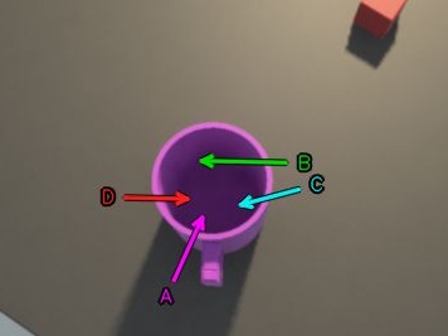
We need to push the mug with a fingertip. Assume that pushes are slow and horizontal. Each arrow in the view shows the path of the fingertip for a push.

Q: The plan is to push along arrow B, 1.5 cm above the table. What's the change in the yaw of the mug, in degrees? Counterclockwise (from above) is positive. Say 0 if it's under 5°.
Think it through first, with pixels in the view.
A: The push goes from (286, 162) to (201, 160).
In the view, it goes mostly left.
The center of mass is at (215, 203). Projected to the push's height, it's at (217, 210).
The push's line passes above the center of mass.
Pushing left, above the center of mass, turns it counterclockwise.
Answer: 43
